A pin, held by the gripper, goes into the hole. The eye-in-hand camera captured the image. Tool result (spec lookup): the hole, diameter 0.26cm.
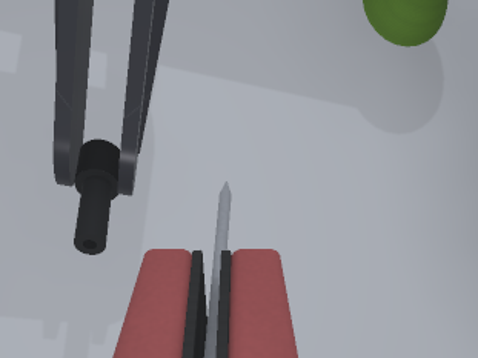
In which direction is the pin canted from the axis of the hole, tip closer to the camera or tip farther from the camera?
closer
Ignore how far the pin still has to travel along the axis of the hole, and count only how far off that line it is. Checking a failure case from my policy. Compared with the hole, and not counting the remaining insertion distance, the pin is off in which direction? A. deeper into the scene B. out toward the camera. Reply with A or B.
B
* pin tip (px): (226, 181)
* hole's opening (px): (89, 244)
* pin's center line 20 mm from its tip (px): (217, 285)
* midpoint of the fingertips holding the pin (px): (214, 289)
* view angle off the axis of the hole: 49°
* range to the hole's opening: 11.7 cm
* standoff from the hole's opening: 4.4 mm
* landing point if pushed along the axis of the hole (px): (225, 162)
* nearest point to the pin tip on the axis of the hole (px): (87, 263)
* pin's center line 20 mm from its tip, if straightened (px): (229, 282)
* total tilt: 5°
